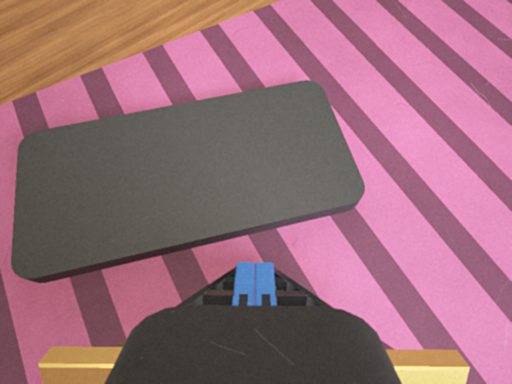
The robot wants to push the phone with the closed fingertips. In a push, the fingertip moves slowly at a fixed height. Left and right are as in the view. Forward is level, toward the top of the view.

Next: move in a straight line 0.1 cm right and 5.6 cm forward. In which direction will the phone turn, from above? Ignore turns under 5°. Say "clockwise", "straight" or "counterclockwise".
counterclockwise

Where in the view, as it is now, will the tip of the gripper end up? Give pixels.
[258, 147]

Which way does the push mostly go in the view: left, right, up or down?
up

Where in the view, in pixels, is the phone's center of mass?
[188, 170]
